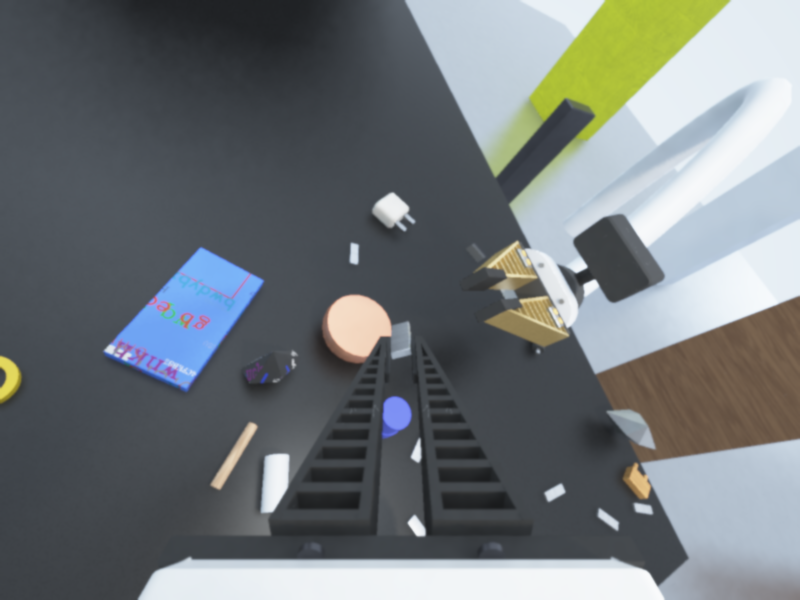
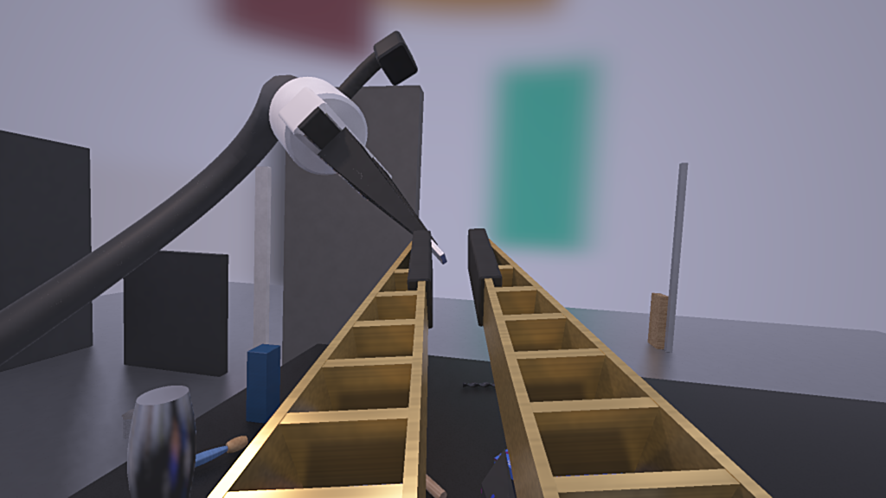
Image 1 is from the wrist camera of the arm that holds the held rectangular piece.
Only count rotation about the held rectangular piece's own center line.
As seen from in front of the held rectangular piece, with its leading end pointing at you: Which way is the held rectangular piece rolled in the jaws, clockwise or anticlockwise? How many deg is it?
clockwise, 15°
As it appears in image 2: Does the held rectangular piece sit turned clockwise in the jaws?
yes
